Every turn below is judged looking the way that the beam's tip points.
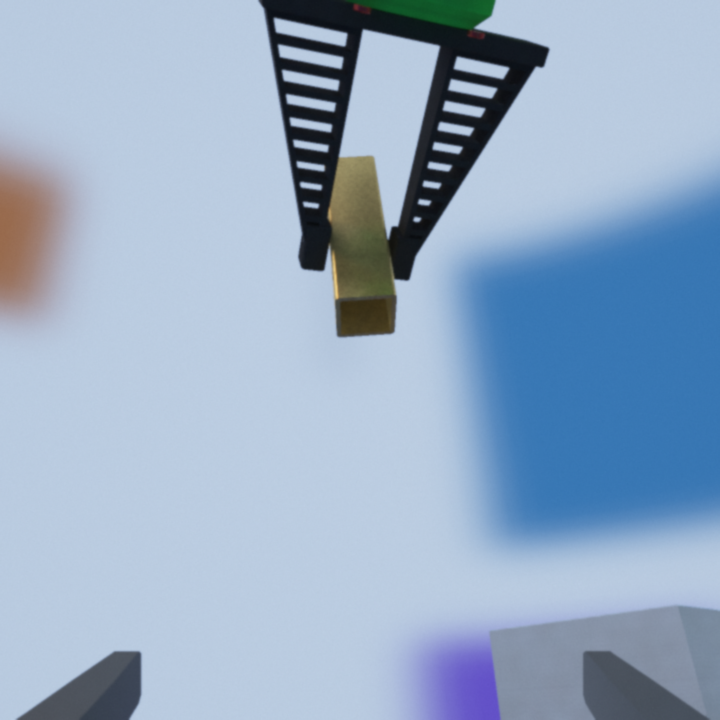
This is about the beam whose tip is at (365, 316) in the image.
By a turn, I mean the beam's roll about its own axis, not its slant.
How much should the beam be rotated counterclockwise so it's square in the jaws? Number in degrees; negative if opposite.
+14.8
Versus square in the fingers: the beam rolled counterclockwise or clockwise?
clockwise
